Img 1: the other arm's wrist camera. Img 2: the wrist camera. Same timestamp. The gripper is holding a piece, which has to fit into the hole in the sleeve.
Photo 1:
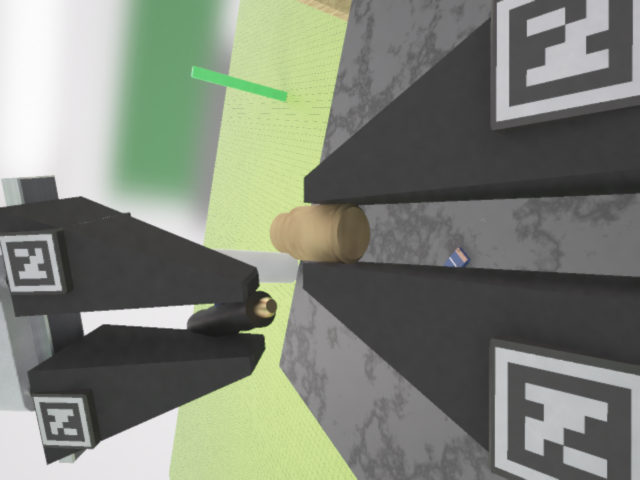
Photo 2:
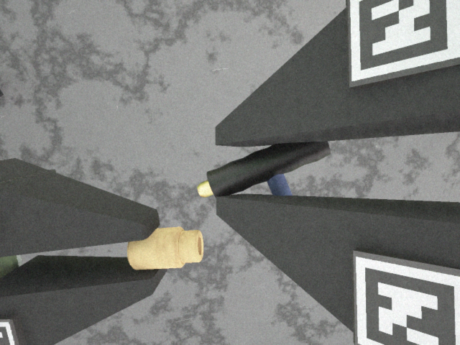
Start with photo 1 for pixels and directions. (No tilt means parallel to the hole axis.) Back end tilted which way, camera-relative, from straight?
Away from the camera.
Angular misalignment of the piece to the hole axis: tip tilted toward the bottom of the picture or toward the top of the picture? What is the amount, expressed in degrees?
up, 17°
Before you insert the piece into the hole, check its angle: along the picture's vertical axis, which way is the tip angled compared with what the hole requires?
Up
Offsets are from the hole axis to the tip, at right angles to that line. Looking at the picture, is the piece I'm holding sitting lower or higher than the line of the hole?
lower
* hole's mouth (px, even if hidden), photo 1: (284, 232)
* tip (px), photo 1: (271, 306)
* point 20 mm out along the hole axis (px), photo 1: (241, 232)
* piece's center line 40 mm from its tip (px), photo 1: (202, 325)
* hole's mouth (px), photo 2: (200, 245)
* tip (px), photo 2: (199, 191)
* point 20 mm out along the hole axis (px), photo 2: (257, 242)
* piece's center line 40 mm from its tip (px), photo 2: (315, 143)
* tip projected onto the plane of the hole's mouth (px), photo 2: (191, 192)
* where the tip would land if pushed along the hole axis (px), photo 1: (278, 307)
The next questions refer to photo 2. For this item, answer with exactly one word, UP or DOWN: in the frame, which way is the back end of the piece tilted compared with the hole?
UP
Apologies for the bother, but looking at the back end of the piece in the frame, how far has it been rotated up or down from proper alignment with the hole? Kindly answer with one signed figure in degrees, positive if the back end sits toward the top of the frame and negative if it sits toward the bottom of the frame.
+17°
